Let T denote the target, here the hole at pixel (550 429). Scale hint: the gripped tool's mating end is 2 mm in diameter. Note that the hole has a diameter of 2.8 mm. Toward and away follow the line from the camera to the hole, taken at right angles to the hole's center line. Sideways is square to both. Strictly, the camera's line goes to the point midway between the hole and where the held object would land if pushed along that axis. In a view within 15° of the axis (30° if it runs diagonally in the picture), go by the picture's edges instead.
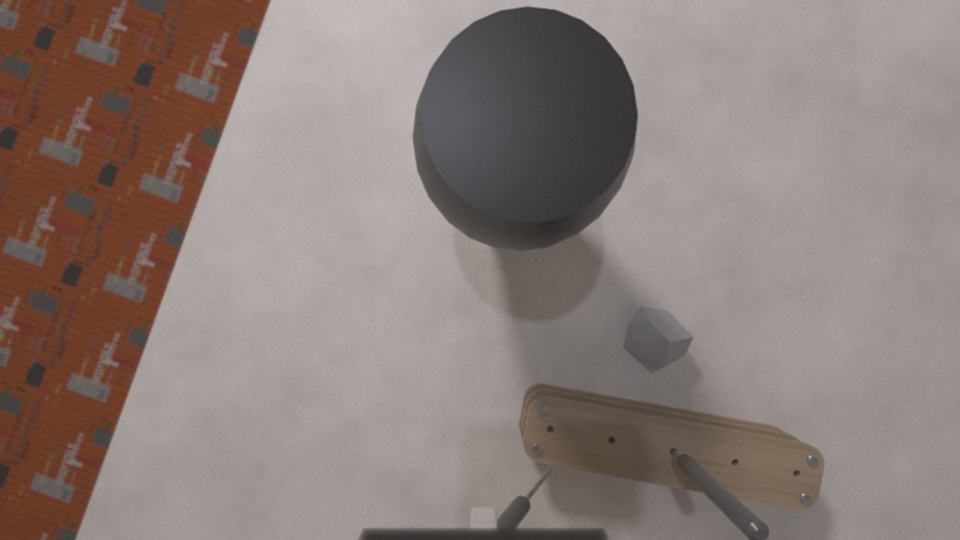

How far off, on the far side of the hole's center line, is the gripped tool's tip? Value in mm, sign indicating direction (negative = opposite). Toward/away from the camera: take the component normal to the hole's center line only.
14.7
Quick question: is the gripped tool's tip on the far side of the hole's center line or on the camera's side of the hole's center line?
Far side
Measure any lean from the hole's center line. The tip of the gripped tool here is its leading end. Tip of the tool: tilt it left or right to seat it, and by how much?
Left by 21°
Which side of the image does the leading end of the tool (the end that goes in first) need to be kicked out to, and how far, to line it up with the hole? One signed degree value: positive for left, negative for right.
21°
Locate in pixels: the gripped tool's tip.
[551, 467]
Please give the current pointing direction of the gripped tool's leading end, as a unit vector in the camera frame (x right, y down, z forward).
[0.37, -0.01, 0.93]
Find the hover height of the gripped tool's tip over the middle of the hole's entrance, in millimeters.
0.2
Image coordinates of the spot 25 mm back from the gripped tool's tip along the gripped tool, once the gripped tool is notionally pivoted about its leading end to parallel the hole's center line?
[559, 490]
